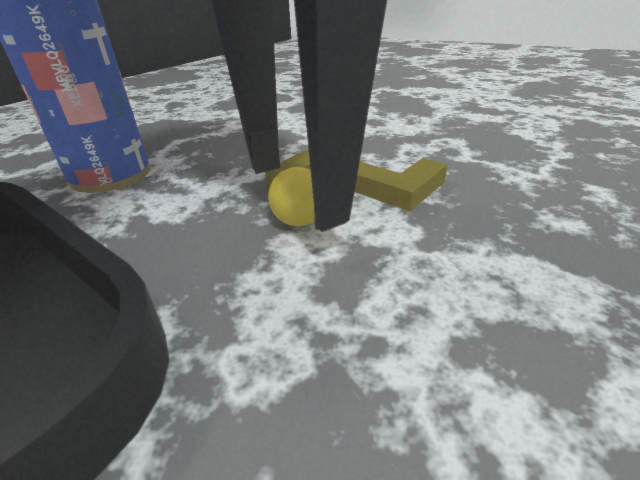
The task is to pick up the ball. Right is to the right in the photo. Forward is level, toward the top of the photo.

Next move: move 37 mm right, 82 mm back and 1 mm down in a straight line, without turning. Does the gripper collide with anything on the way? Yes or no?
Yes
